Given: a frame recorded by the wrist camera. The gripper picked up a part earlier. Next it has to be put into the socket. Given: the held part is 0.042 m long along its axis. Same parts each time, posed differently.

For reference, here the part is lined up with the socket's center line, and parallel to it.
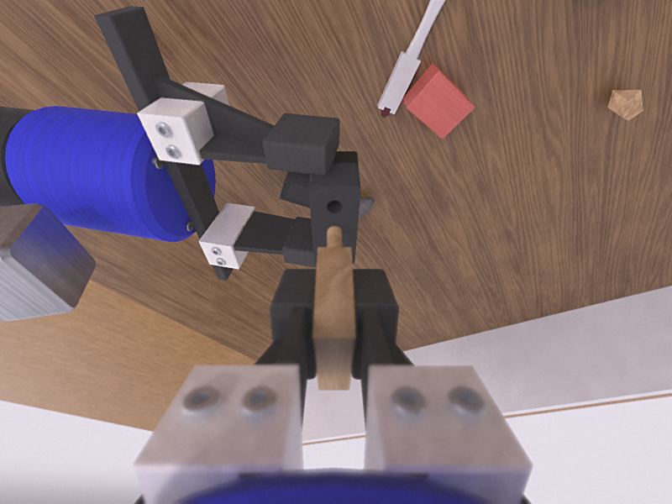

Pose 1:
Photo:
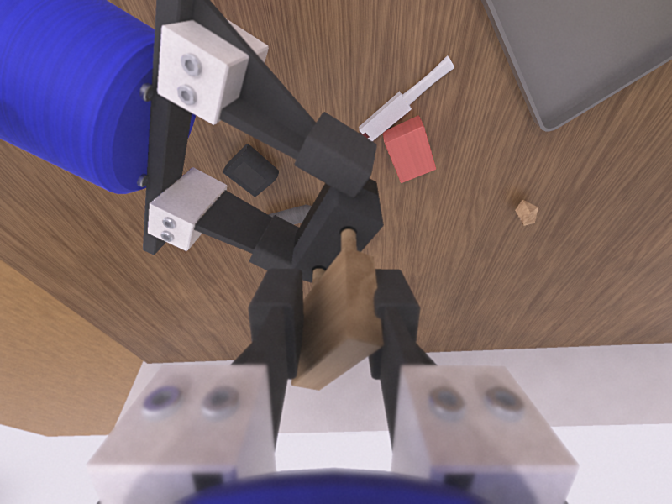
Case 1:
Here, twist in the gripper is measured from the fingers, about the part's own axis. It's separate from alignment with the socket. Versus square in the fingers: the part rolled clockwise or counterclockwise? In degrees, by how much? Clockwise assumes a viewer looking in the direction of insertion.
Clockwise, 27.1°
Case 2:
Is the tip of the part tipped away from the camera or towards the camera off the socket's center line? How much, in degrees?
Away, 0.6°
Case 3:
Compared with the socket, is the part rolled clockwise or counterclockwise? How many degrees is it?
0.0°
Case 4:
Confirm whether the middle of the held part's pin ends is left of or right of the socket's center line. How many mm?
Right, 0.1 mm
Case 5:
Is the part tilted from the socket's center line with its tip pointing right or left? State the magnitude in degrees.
Right, 0.1°
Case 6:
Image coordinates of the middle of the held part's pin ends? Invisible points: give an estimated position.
[332, 253]
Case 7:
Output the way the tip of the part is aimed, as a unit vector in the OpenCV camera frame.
[0.00, -0.73, 0.68]
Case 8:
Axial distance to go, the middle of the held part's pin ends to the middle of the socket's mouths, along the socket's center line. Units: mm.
0.3 mm

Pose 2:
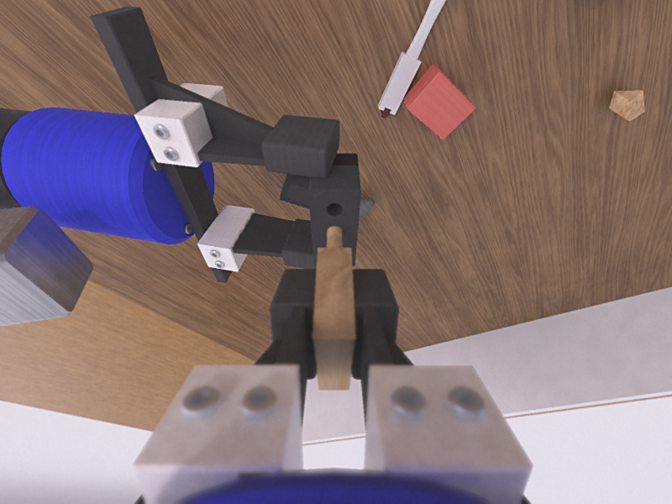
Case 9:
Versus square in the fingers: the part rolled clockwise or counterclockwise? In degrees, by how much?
0.0°
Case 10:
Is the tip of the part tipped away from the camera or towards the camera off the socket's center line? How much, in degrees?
Towards, 0.4°
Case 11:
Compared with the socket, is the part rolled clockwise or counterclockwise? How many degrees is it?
0.0°
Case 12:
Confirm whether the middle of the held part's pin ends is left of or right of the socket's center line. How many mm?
0.0 mm
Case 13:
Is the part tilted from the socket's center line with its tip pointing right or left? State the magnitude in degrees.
0.0°
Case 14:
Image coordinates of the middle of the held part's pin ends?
[334, 253]
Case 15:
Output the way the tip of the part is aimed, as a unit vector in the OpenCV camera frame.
[0.00, -0.74, 0.67]
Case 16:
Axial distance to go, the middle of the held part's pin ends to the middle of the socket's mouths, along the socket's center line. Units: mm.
10.5 mm

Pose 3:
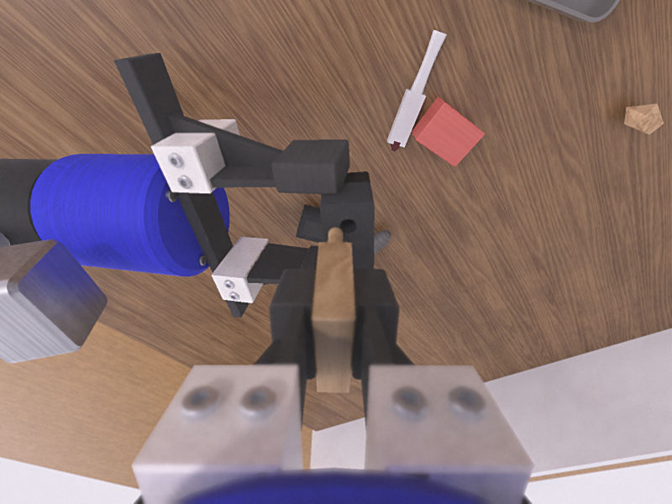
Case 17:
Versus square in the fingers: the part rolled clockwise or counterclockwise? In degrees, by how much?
0.0°
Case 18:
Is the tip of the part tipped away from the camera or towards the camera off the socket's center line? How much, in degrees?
0.0°
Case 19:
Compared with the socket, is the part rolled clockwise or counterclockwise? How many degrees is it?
Clockwise, 4.7°
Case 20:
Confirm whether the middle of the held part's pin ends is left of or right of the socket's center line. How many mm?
Left, 5.3 mm
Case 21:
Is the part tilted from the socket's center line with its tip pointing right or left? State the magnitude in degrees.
0.0°
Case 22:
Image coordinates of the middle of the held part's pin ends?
[335, 257]
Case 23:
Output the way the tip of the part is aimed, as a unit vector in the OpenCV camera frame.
[0.01, -0.64, 0.77]
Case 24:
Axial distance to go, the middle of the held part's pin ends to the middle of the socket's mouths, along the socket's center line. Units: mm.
0.9 mm

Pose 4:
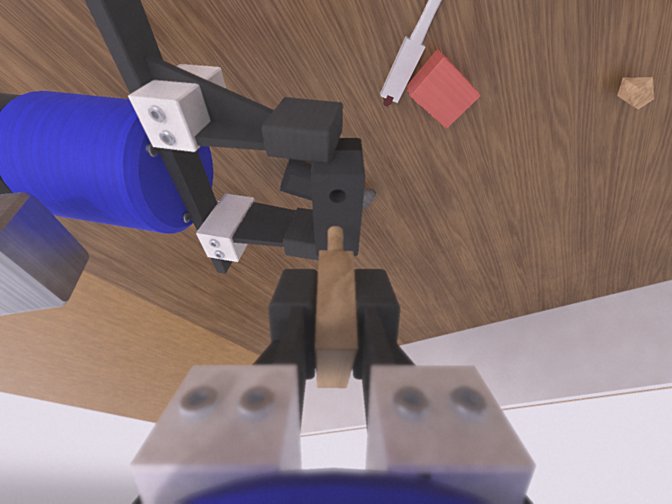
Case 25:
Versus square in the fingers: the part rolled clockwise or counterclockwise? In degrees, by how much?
Clockwise, 1.9°
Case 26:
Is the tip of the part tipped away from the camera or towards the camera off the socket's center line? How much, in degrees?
Towards, 3.4°
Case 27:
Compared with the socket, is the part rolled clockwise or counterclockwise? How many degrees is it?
Clockwise, 1.9°
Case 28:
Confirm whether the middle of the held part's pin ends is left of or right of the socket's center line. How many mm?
Left, 1.2 mm
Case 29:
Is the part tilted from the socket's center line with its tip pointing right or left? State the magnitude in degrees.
0.0°
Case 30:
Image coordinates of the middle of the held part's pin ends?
[334, 251]
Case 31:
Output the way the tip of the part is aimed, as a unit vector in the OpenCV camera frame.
[0.00, -0.79, 0.61]
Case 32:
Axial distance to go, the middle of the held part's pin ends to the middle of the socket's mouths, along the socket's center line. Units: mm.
11.7 mm

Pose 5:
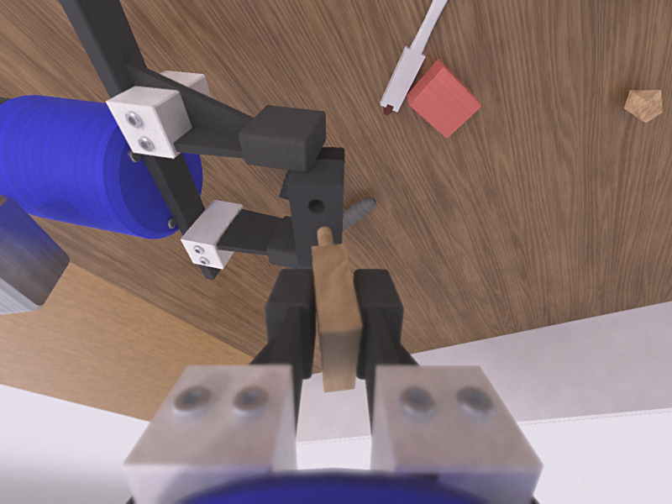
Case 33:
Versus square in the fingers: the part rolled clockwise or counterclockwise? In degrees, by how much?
Counterclockwise, 0.2°
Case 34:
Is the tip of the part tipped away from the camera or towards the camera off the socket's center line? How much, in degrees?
Away, 4.6°
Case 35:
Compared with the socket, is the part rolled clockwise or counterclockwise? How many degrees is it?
0.0°
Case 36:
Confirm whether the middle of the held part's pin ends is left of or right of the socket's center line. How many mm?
Right, 3.5 mm
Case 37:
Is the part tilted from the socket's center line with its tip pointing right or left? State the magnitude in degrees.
Left, 8.8°
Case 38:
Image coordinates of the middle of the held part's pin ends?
[325, 255]
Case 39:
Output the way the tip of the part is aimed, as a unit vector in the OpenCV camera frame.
[-0.12, -0.69, 0.71]
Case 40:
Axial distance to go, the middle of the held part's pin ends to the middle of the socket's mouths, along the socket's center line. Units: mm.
6.2 mm
